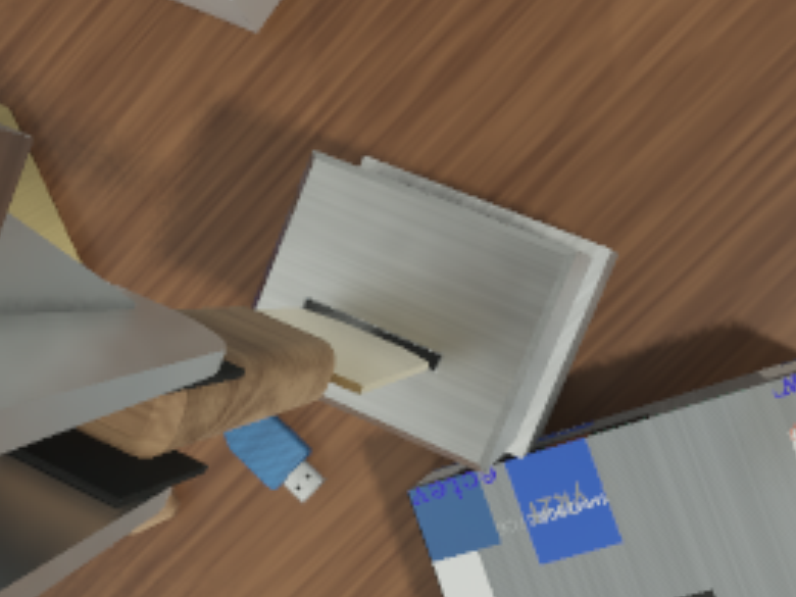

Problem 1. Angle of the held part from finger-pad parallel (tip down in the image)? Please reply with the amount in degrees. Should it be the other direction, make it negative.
0
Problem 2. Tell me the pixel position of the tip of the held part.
(371, 336)
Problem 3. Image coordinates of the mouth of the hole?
(369, 334)
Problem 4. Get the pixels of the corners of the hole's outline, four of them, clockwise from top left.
(306, 298), (441, 355), (434, 371), (300, 314)
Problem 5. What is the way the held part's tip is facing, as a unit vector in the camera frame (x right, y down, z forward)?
[0.33, 0.00, 0.94]
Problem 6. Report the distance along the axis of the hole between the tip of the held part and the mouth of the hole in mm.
Hard to tell from nearly end-on: roughly 0 to 18 mm. A side view would settle it.
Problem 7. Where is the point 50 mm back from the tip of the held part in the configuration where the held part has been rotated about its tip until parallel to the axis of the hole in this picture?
(293, 350)
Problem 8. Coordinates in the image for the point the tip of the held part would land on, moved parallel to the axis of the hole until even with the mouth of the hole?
(374, 335)
